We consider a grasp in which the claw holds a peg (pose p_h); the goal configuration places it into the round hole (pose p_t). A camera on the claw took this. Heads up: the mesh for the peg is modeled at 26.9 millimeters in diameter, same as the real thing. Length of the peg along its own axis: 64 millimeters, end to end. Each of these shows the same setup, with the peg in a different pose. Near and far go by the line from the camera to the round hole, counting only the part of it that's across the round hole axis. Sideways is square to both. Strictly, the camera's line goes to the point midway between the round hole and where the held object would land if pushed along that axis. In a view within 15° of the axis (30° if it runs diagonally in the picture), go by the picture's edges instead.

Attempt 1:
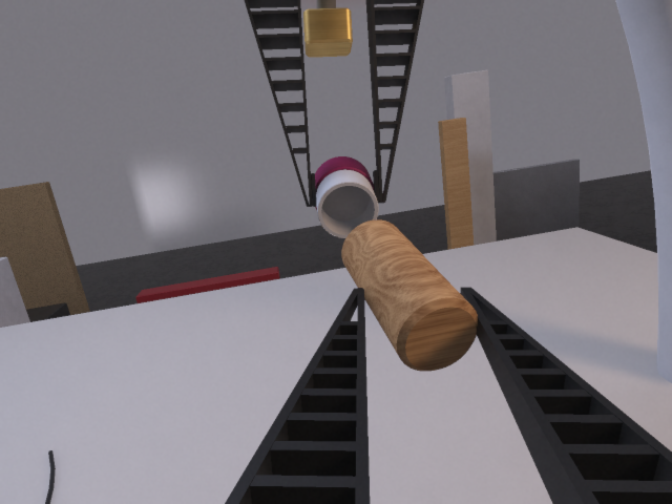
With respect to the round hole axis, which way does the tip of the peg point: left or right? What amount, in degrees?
10.7° left
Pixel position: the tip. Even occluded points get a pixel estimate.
(371, 247)
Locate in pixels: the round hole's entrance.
(348, 211)
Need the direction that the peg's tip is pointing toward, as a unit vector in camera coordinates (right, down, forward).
[-0.26, -0.43, 0.86]

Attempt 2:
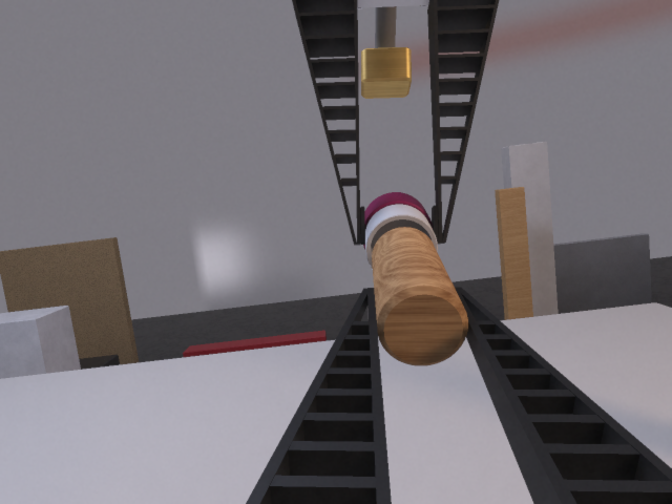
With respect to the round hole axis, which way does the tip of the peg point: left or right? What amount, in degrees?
0.0°
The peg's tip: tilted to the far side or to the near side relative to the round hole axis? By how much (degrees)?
0.0°
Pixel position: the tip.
(403, 256)
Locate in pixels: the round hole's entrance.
(401, 249)
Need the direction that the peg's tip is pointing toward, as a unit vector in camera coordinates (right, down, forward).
[0.05, -0.33, 0.94]

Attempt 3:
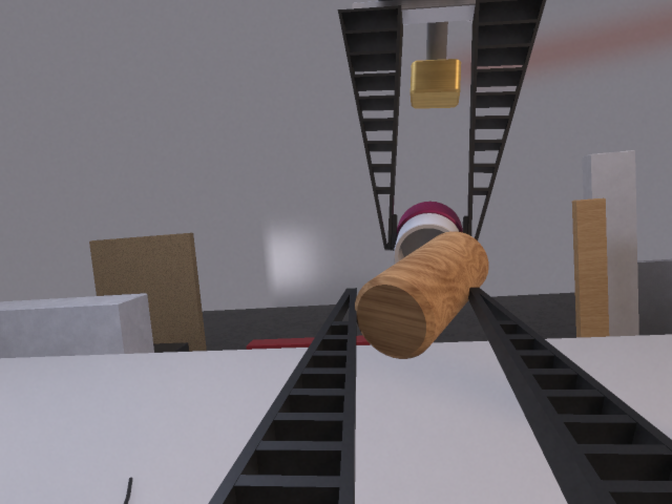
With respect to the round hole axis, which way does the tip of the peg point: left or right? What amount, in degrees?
19.8° right
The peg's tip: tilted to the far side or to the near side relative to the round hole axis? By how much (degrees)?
3.3° to the far side
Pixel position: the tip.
(456, 262)
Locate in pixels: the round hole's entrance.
(428, 257)
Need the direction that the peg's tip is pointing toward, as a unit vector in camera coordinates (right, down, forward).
[0.53, -0.26, 0.81]

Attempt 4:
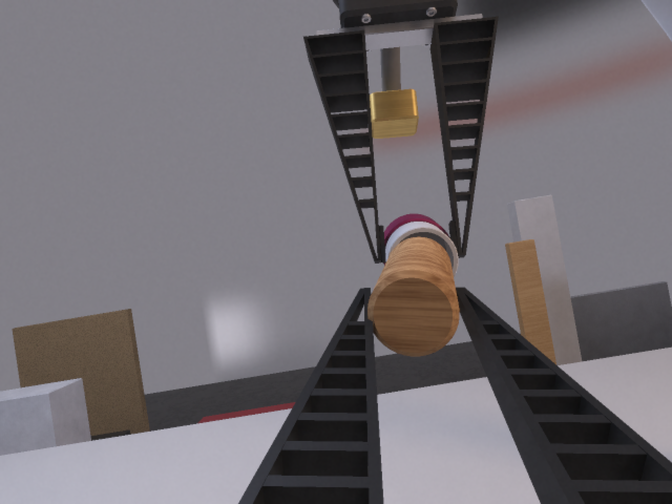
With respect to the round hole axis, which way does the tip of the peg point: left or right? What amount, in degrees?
8.3° right
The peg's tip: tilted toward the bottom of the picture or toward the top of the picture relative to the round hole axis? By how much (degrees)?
0.1° down
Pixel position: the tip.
(418, 267)
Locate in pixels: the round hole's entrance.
(422, 262)
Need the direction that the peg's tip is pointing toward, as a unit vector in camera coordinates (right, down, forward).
[0.20, -0.19, 0.96]

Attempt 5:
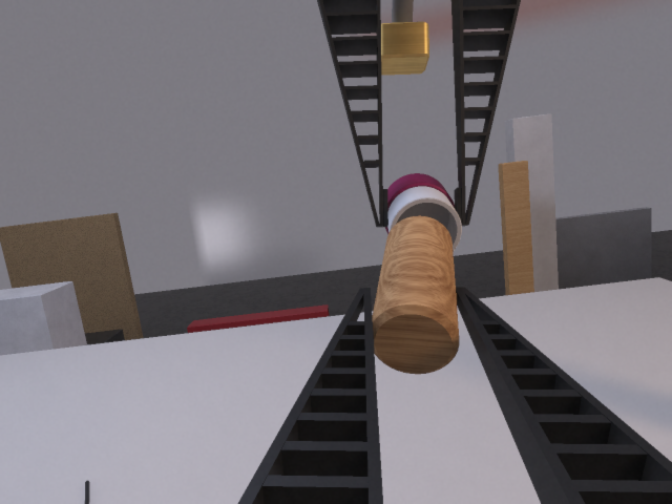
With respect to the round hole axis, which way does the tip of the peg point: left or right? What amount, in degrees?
10.0° right
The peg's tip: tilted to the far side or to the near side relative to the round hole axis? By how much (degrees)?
3.7° to the near side
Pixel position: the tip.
(418, 243)
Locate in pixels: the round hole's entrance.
(425, 232)
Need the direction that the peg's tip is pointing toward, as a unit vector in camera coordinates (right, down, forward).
[0.18, -0.49, 0.85]
